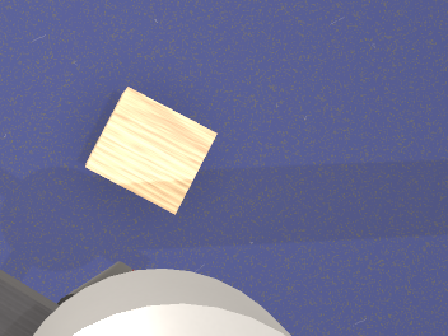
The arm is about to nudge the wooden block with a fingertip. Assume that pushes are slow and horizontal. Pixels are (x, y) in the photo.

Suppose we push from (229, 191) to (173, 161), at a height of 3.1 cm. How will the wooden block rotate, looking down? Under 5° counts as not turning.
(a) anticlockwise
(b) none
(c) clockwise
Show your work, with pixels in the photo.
In the photo, it goes mostly left.
The center of mass is at (146, 149).
The push's line passes through the center of mass.
Pushing left, through the center of mass, slides it with almost no turn.
Answer: b
